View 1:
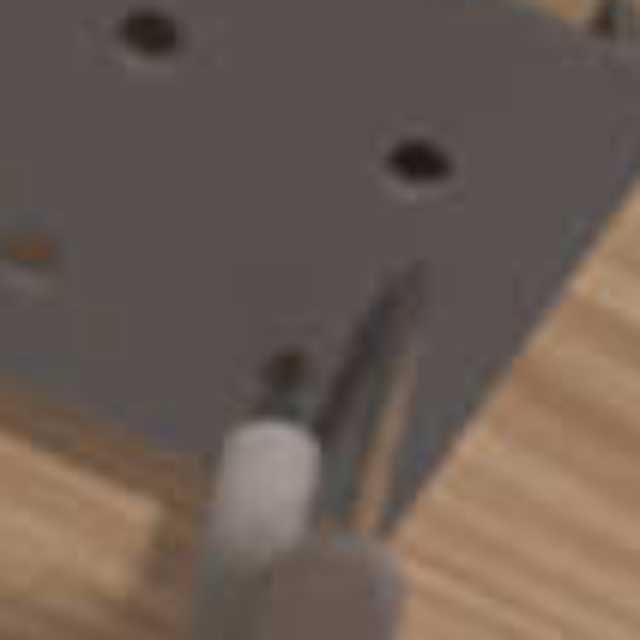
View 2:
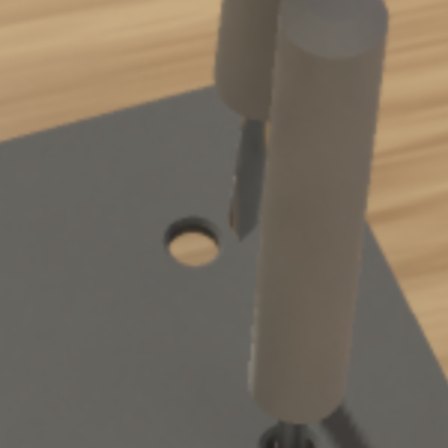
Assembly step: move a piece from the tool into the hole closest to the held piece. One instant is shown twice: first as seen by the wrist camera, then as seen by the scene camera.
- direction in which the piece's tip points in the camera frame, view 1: [0.16, -0.51, 0.84]
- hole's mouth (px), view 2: [194, 241]
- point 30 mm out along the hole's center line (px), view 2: [205, 38]
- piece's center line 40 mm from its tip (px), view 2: [270, 23]
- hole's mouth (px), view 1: [417, 170]

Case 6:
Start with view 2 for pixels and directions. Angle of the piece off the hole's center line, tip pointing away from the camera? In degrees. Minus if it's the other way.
10

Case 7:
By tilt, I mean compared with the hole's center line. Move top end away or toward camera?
away
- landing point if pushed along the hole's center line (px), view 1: [423, 222]
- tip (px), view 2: [240, 239]
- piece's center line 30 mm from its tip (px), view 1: [348, 565]

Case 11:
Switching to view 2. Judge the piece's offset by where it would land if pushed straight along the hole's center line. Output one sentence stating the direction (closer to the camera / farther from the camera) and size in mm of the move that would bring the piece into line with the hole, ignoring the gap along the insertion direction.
Move it 2.7 mm farther from the camera.

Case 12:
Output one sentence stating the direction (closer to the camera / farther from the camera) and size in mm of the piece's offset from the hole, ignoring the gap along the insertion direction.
The piece is 2.7 mm closer to the camera.
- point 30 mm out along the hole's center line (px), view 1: [395, 420]
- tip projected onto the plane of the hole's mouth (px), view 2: [238, 268]
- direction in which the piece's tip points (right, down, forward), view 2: [0.01, 0.56, 0.83]

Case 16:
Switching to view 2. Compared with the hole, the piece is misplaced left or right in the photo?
Right

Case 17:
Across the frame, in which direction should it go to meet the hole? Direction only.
left

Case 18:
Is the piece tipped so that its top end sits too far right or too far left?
right

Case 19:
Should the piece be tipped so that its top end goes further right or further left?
left
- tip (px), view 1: [420, 255]
